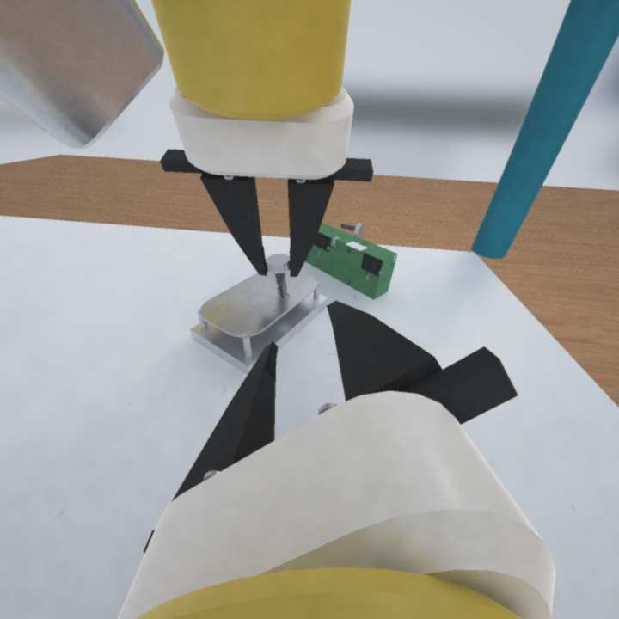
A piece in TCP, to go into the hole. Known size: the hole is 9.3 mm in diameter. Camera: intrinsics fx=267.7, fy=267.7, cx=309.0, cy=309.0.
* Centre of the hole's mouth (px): (283, 295)
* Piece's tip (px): (282, 296)
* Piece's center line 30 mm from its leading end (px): (278, 263)
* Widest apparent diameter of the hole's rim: 11 px
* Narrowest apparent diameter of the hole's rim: 6 px
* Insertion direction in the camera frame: [-0.04, 0.80, 0.60]
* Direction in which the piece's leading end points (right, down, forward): [0.05, 0.80, 0.60]
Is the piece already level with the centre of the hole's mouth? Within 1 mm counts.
Yes
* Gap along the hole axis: 0 mm
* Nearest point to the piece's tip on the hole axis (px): (283, 295)
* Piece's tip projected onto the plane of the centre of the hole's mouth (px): (283, 296)
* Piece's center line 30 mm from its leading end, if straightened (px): (282, 263)
